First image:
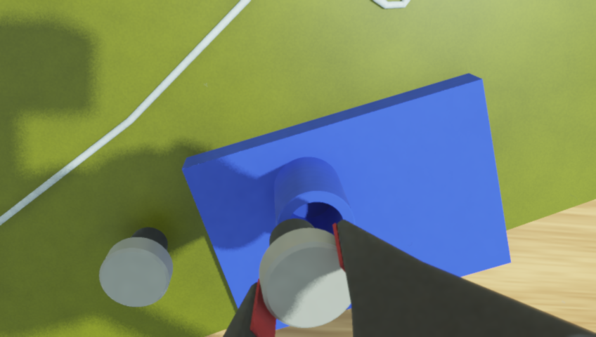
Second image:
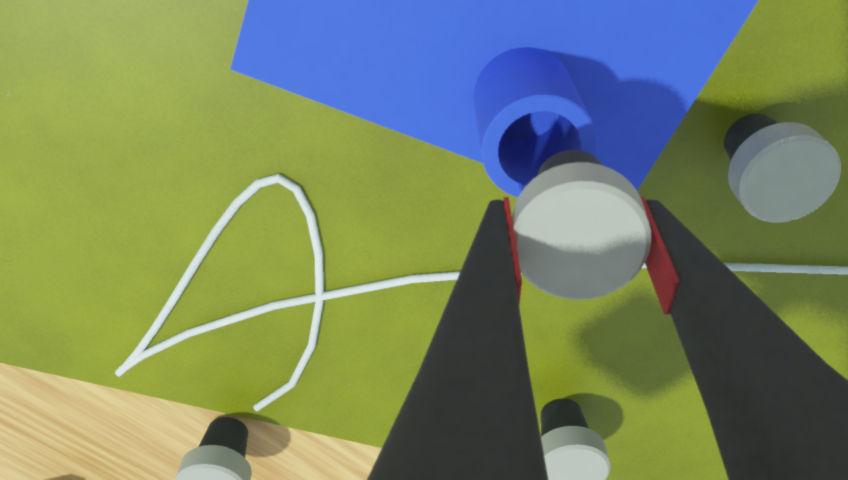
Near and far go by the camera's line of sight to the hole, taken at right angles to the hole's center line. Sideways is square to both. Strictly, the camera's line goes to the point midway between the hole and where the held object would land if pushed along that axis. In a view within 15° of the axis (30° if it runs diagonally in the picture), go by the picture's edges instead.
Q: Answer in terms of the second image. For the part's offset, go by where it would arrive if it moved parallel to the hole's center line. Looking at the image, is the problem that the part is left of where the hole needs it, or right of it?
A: It's right of it.
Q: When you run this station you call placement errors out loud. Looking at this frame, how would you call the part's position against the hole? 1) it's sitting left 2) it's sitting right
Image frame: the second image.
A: 2
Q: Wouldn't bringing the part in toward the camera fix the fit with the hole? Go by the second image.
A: Yes
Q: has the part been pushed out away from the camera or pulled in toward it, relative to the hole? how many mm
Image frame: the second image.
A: pushed out away from the camera, 6.2 mm
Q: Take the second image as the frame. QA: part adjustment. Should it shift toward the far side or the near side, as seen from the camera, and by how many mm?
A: Near side, 6.2 mm
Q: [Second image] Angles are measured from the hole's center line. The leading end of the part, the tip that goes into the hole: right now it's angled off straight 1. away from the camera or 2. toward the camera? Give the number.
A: 1
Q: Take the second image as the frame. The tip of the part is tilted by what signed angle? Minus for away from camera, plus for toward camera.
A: -5°
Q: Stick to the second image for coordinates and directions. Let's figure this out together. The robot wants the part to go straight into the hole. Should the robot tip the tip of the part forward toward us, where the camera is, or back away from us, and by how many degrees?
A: Forward toward us, 5 degrees.
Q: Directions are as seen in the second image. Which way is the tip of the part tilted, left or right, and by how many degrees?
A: Right, 5 degrees
